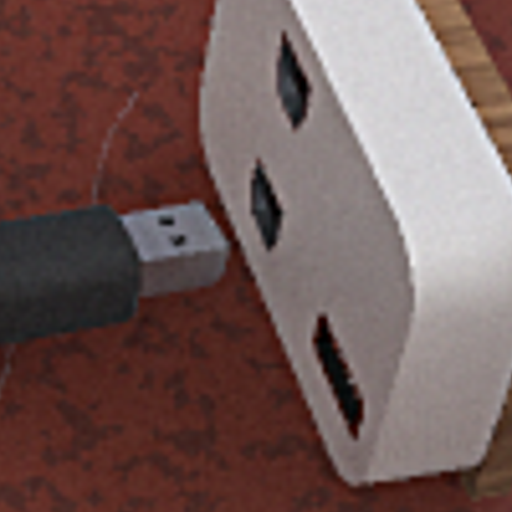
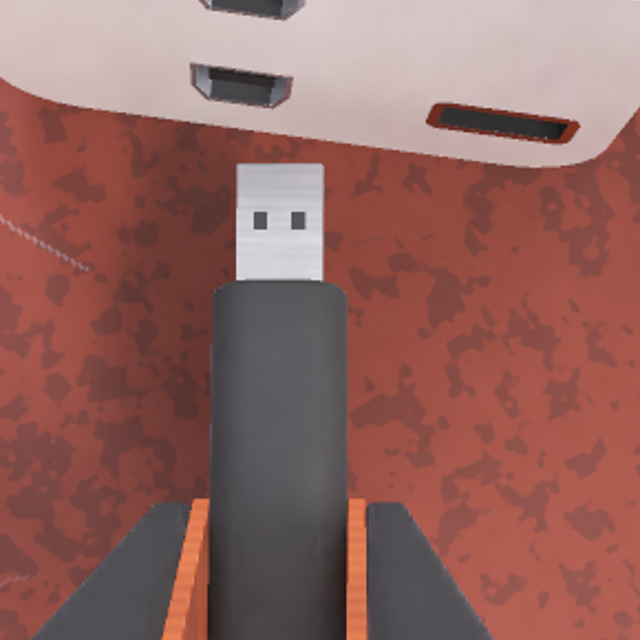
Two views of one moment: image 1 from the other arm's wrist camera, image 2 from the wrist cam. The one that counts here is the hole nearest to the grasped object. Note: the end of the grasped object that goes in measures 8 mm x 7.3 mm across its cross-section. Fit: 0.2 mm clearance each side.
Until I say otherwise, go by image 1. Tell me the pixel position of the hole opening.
(265, 208)
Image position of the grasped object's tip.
(211, 246)
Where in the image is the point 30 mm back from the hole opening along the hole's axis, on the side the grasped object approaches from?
(25, 242)
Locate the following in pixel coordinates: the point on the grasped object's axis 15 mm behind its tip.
(95, 266)
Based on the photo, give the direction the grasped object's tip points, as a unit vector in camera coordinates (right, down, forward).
[0.95, -0.14, 0.26]
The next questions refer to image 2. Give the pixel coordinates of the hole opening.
(240, 87)
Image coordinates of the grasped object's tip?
(281, 177)
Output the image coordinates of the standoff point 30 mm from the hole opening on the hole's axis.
(205, 393)
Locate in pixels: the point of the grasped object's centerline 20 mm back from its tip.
(280, 380)
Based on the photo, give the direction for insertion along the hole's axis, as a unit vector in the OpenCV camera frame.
[0.10, -0.99, 0.08]
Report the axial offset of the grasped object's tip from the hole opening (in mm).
8.4
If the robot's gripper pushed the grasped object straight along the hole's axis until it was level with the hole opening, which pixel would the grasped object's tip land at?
(291, 92)
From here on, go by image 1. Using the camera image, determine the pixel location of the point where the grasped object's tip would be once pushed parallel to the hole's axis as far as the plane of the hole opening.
(279, 236)
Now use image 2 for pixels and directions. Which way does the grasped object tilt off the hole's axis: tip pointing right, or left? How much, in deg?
6 degrees left
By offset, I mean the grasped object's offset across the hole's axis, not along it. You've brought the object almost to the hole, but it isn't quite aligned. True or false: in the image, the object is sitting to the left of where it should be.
False
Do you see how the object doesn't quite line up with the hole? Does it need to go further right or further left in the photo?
It needs to go further left.
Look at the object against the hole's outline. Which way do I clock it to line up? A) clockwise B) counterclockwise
A
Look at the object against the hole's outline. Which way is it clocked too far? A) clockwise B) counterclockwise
B
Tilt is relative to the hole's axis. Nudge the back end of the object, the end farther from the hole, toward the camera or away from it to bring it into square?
Away from it
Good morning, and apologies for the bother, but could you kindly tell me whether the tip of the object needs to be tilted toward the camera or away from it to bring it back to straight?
Toward
